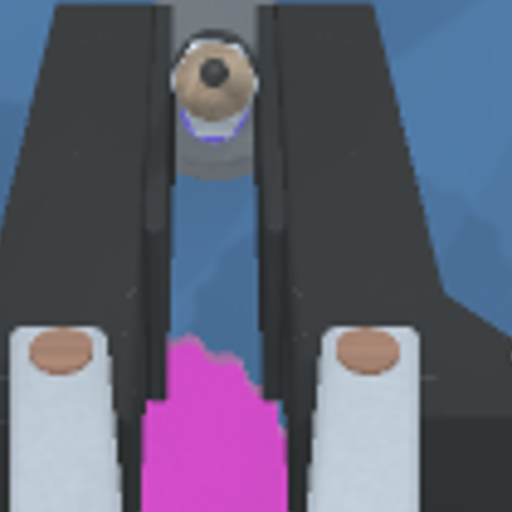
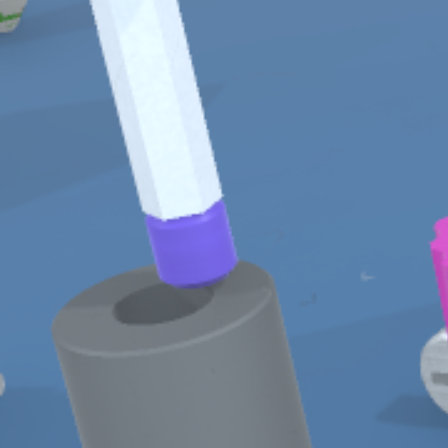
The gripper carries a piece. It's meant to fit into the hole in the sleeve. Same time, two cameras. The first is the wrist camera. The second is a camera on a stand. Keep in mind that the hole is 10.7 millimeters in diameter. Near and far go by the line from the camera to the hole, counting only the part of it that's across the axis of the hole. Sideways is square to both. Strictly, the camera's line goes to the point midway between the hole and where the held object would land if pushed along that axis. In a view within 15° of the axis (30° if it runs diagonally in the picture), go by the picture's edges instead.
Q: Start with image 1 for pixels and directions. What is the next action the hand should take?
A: Move the piece 4.9 mm toward the top of the picture. Then guide it straight in.
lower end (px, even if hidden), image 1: [214, 109]
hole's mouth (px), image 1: [215, 70]
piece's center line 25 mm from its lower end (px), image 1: [214, 101]
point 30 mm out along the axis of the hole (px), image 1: [215, 55]
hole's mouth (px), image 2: [163, 302]
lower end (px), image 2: [200, 276]
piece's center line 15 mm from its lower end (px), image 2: [169, 148]
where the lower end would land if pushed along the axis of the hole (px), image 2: [202, 285]
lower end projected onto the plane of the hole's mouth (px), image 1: [214, 109]
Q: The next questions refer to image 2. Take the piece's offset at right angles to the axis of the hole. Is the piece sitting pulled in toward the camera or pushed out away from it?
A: Pushed out away from the camera, 2.3 mm.
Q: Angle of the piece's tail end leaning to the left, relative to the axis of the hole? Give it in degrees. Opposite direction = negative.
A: 0.0
